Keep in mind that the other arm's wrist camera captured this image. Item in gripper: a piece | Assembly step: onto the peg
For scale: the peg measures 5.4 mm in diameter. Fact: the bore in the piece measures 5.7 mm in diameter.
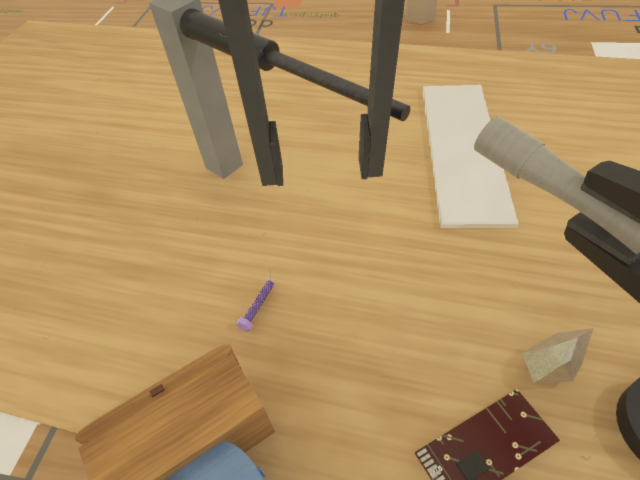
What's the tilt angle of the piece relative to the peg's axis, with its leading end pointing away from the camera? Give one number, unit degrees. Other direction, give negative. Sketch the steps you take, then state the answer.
If it were straight, the piece would be seen about 74° from end-on
It's seen about 73° from end-on
Its rear end leans 74 - 73 = 1° towards the camera, so its leading end points away from the camera
Answer: 1
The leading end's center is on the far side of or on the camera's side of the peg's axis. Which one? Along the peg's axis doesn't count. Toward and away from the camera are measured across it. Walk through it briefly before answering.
Leading end at (486, 133), peg at (405, 113)
Gap along the axis ≈ 25.2 mm
Pushed straight on, it lands at (416, 105)
Its miss has a component of 6.7 px away from the camera
Scale that way ≈ 1.29 px/mm
Offset = 6.7 / 1.29 = 5.2 mm
Answer: Far side
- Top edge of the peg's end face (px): (409, 105)
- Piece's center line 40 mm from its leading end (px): (607, 209)
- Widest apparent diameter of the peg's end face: 17 px
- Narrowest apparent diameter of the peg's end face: 7 px
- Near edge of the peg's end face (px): (402, 112)
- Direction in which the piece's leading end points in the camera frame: [-0.67, -0.61, 0.42]
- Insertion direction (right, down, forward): [-0.75, -0.47, 0.46]
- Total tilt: 9 degrees
